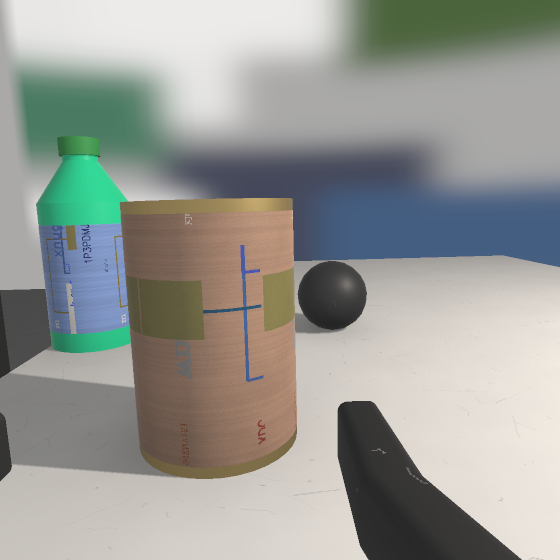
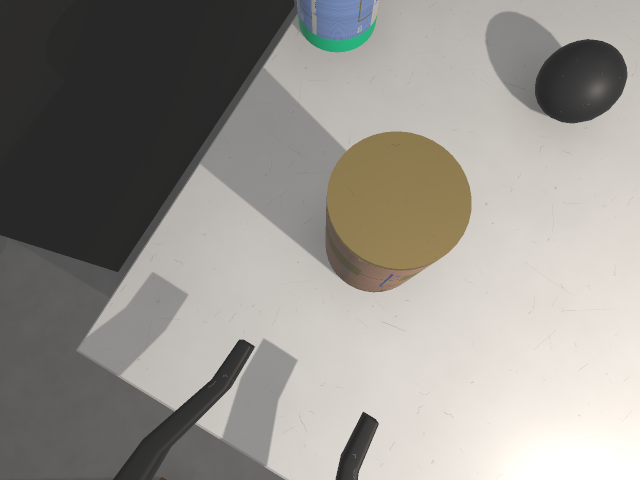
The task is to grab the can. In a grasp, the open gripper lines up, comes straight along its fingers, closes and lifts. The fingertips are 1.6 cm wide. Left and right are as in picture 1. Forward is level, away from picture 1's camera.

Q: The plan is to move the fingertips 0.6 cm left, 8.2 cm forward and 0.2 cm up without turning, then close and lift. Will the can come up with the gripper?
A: No

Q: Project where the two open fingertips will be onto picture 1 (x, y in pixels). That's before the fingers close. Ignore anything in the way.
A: (113, 333) and (296, 329)

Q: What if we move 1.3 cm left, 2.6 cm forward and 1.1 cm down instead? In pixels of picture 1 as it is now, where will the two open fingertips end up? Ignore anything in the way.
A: (22, 431) and (281, 424)
